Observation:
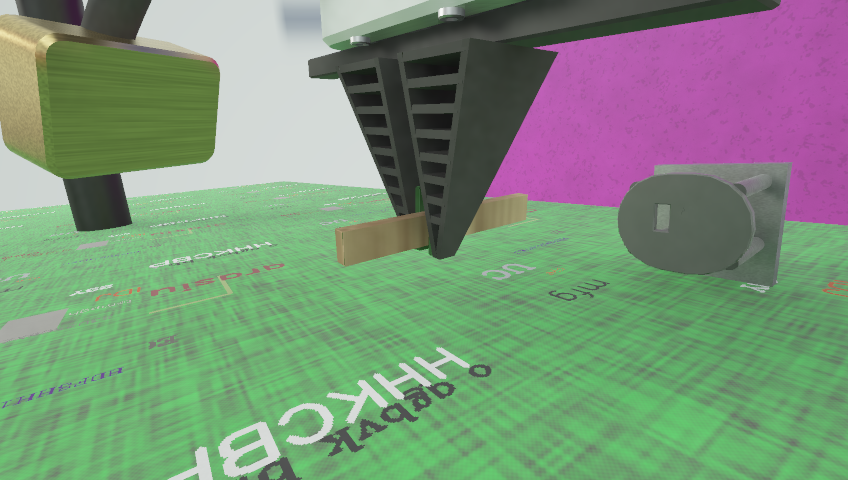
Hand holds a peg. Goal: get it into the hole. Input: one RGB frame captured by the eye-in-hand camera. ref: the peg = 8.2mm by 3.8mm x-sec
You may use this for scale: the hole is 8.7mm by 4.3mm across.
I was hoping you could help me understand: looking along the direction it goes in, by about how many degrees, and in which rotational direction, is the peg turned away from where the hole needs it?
6° clockwise

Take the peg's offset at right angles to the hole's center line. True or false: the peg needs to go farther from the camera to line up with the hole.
False

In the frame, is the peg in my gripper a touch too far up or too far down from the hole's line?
up

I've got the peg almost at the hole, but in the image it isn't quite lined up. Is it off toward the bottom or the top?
top
